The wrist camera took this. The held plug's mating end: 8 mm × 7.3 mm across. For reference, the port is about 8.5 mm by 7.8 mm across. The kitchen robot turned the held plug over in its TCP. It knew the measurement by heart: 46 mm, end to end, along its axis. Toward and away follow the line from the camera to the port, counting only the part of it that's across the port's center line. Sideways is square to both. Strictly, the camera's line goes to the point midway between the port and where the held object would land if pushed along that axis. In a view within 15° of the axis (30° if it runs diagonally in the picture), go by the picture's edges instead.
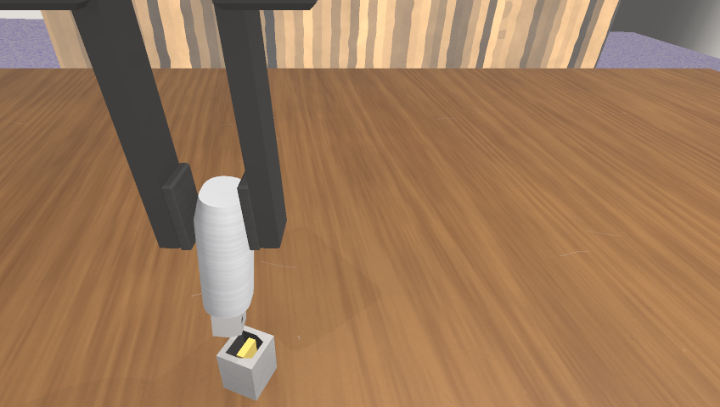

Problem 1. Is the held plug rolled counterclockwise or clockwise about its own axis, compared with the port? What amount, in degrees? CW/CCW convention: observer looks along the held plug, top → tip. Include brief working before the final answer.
Across its tip, its midline runs from x=217, y=324 to x=244, y=326
Matched to the port, that would run from x=219, y=320 to x=242, y=330
So it's rolled about 20° counterclockwise
Final answer: counterclockwise, 20 degrees
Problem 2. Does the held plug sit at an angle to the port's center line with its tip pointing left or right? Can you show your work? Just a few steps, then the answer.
Tip at x=230, y=325
30 mm back along its center line: x=226, y=246
If it were straight, that would be at x=214, y=240
The difference has a component of 10.6 px right
At about 4.58 px/mm, that's 10.6 / 4.58 = 2.3 mm
Its top leans asin(2.3 / 30) = 4° that way, so its tip points left
Final answer: left
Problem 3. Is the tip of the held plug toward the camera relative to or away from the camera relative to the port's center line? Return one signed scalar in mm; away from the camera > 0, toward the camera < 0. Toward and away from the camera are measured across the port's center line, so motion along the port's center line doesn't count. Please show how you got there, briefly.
Tip at x=230, y=325, port at x=245, y=345
Gap along the axis ≈ 8.1 mm
Pushed straight in, it lands at x=234, y=343
Its miss has a component of 4.6 px away from the camera
Scale that way ≈ 2.84 px/mm
Offset = 4.6 / 2.84 = 1.6 mm
Final answer: 1.6
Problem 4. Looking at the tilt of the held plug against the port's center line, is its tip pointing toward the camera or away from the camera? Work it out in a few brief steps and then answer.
If it were straight, the held plug would be seen about 41° from end-on
It's seen about 36° from end-on
Its top leans 41 - 36 = 5° toward the camera, so its tip points away from the camera
Final answer: away
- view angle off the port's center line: 38 degrees
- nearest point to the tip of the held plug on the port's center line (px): x=242, y=327
